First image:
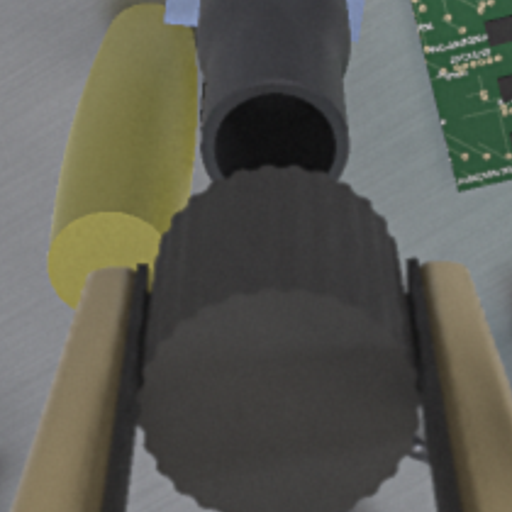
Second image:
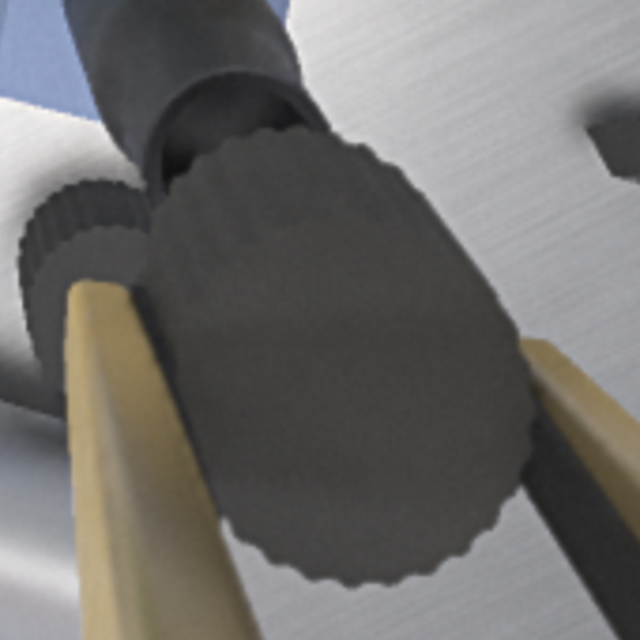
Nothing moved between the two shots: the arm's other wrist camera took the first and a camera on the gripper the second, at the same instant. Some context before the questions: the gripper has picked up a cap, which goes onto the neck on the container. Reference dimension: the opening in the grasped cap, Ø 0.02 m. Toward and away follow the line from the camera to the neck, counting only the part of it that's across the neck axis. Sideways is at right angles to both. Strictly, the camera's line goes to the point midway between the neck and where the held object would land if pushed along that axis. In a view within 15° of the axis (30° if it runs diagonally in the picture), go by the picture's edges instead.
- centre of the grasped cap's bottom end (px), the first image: [277, 274]
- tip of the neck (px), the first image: [275, 148]
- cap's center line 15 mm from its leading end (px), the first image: [278, 371]
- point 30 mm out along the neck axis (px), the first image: [277, 301]
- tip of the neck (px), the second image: [242, 169]
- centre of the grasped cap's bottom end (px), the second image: [297, 290]
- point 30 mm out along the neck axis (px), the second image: [306, 292]
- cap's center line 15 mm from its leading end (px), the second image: [336, 368]
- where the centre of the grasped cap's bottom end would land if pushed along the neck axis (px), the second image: [240, 179]
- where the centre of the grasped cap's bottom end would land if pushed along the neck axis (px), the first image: [275, 141]
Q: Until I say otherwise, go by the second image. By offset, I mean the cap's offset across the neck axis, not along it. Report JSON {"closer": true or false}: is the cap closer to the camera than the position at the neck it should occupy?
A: {"closer": false}
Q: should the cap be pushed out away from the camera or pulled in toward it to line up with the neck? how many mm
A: pulled in toward the camera, 0.7 mm
